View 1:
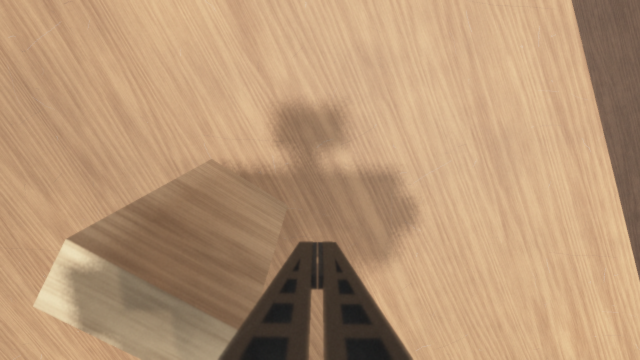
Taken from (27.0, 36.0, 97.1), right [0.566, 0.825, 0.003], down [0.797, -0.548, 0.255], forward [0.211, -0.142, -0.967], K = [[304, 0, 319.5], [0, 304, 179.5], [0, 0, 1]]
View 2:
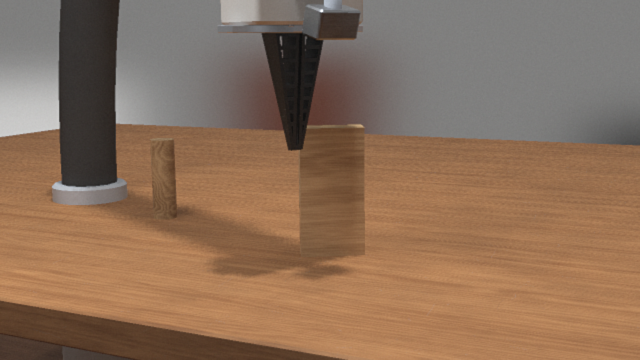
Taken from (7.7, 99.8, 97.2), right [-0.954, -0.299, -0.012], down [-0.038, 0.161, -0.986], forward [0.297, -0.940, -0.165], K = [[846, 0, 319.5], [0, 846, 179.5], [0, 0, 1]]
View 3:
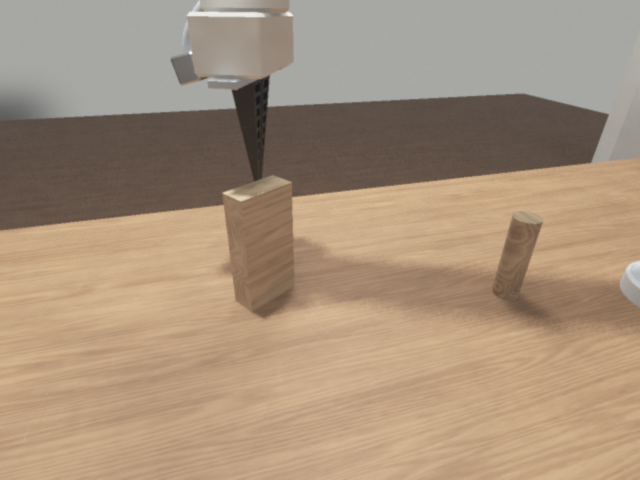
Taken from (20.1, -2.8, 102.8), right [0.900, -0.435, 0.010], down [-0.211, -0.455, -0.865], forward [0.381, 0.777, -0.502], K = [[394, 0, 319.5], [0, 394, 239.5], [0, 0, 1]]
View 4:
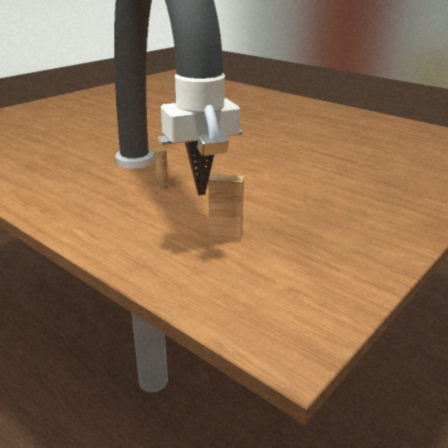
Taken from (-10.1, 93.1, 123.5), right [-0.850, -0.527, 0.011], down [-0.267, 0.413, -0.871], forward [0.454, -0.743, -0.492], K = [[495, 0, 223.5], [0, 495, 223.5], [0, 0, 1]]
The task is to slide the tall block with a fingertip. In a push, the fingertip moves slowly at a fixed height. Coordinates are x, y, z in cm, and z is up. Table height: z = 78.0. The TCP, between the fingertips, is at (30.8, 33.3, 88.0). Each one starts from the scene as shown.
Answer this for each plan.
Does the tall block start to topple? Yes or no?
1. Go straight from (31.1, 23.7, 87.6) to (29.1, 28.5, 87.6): Yes
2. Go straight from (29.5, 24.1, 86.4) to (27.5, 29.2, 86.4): Yes
